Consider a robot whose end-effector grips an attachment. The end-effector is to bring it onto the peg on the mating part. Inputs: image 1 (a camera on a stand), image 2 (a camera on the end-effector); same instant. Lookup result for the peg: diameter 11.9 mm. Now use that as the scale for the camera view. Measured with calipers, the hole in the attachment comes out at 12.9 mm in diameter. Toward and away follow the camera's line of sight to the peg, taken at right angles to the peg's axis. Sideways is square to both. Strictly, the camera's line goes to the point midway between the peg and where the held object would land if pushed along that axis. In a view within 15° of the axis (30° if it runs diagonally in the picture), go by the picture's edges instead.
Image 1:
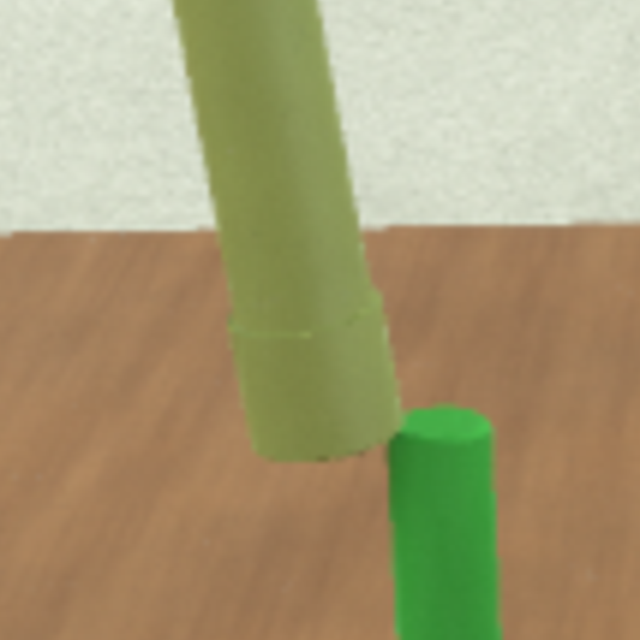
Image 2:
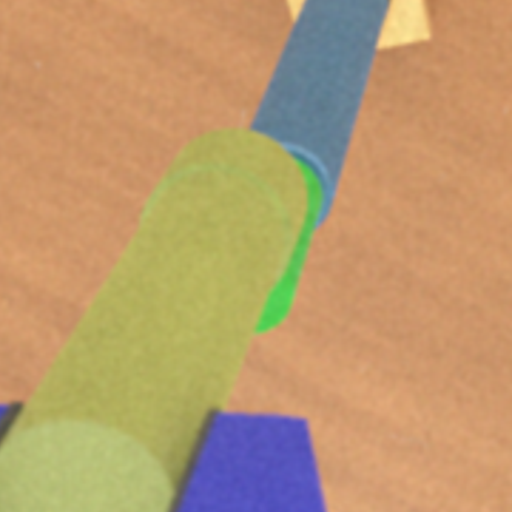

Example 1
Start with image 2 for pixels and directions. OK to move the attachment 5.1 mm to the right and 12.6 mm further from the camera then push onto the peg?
Not yet. Tilt the attachment's tail end 6.9° further from the camera, pivoting on its leading end. Then make that move, and push it straight on.
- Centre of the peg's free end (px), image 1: (438, 422)
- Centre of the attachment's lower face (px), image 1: (327, 434)
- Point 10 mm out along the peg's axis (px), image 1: (434, 337)
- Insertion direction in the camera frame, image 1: [0.03, 0.94, 0.34]
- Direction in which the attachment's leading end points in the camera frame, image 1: [0.15, 0.92, 0.37]
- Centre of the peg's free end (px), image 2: (244, 294)
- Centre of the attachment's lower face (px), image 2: (235, 196)
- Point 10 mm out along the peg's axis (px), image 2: (230, 333)
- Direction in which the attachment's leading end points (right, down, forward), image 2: [0.03, -0.25, 0.97]
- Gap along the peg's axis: 1.2 mm
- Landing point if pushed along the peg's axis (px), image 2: (237, 192)
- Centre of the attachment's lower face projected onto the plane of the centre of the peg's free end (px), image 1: (328, 444)
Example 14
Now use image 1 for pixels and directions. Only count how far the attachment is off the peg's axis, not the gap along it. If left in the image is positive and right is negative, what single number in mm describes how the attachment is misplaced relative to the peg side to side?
+12.3 mm
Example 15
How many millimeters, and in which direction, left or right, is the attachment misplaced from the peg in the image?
12.3 mm, left
